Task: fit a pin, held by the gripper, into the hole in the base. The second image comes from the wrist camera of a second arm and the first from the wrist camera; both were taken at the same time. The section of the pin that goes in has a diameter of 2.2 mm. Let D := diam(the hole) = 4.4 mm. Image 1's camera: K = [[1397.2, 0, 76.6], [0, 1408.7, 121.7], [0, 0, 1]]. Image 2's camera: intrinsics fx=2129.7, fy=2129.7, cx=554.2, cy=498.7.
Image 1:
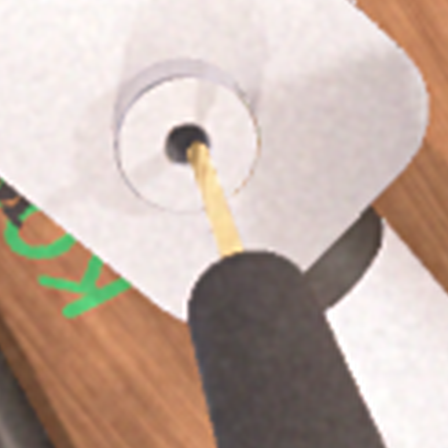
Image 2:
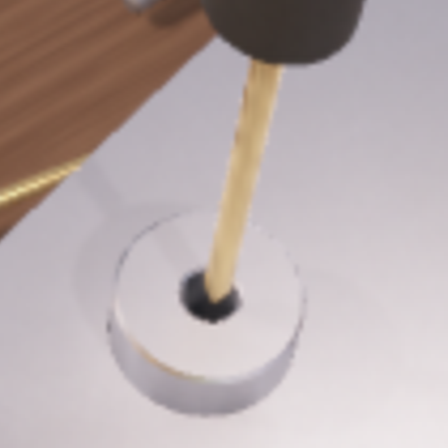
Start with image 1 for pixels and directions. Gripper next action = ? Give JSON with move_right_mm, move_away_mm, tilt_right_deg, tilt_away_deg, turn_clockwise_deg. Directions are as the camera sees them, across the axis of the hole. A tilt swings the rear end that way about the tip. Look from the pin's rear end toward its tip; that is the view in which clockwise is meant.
{"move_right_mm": -0.7, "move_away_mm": 0.0, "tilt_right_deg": 0, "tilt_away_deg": 0, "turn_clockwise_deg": 0}

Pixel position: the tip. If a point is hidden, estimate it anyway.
x=194, y=144

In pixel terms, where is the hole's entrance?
x=187, y=145

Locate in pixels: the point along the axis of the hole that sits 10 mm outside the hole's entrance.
x=198, y=177

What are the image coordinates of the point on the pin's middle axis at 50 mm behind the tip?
x=271, y=368

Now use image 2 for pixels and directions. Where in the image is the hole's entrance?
x=210, y=294

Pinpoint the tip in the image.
x=214, y=301

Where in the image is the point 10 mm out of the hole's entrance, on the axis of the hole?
x=224, y=232

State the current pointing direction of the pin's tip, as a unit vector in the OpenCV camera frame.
[-0.24, 0.37, 0.90]

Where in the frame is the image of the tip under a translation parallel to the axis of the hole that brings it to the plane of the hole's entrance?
x=214, y=302

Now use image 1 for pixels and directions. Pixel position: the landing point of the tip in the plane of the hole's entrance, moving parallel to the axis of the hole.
x=194, y=143

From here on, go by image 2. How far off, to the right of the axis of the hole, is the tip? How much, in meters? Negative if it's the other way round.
0.0004
